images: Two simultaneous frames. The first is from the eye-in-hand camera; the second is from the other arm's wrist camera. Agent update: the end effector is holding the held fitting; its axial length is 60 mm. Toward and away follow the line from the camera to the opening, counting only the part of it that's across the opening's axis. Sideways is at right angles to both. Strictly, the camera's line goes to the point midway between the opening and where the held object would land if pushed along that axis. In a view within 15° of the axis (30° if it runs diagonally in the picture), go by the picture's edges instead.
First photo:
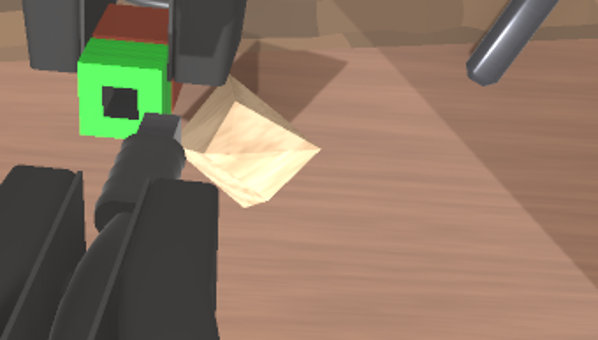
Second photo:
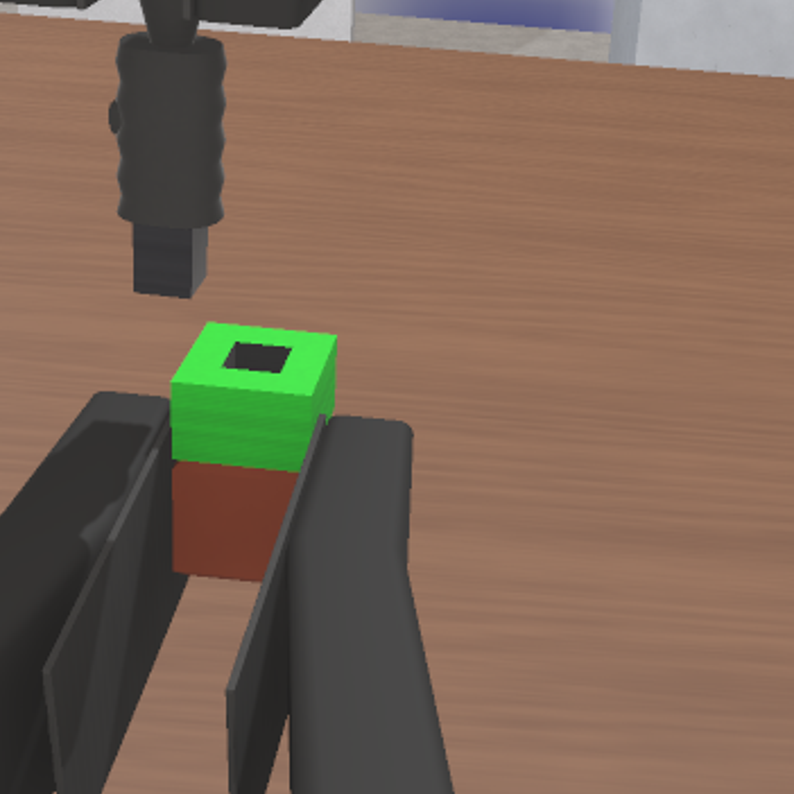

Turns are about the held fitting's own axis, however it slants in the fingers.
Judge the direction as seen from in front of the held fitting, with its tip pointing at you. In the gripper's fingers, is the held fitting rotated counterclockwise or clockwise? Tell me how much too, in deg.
0°

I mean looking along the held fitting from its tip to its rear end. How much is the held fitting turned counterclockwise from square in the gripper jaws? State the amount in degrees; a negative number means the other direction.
0
